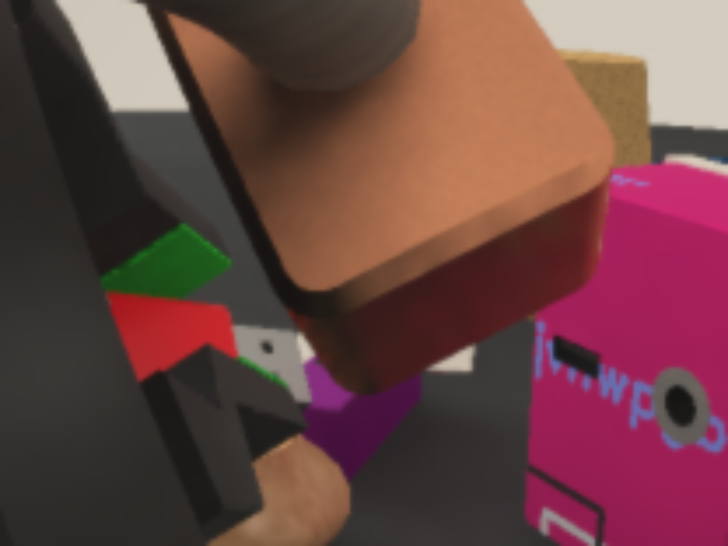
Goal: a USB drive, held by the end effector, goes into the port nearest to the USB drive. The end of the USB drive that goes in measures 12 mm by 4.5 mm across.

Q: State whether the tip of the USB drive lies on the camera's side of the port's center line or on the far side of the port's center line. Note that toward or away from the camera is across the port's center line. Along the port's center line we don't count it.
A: camera's side
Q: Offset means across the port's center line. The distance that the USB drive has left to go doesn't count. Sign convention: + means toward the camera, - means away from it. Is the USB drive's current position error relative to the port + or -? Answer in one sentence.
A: The error is +.
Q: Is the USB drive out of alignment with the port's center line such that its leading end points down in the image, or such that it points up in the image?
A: down
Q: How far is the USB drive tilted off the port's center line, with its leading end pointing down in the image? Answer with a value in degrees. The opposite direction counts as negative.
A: 15
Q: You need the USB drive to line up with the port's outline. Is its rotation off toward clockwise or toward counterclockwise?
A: It's off toward clockwise.
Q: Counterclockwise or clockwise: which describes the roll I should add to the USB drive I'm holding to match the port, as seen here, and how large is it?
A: Counterclockwise, 40°.
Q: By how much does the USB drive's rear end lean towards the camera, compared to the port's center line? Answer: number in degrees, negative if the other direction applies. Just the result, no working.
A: 8
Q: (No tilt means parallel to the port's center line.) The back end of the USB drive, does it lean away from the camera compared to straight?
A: No
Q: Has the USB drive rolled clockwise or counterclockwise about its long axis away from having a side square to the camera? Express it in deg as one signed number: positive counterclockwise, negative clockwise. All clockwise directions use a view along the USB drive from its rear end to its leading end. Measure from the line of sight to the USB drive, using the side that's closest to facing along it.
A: 34
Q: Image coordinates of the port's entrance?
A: [576, 356]
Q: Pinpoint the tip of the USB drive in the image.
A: [297, 374]
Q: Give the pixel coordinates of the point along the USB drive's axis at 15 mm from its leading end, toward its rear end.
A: [204, 366]
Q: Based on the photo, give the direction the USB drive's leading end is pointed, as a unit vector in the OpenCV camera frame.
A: [0.69, 0.06, 0.72]
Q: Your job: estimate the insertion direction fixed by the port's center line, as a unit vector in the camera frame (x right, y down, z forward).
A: [0.74, -0.22, 0.63]
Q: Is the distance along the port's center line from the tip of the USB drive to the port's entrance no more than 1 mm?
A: no
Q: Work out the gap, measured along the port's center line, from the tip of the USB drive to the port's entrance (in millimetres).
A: 54.1
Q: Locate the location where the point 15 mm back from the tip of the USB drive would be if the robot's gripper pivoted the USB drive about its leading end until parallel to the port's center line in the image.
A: [202, 397]
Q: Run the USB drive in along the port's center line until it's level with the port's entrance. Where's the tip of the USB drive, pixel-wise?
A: [577, 310]
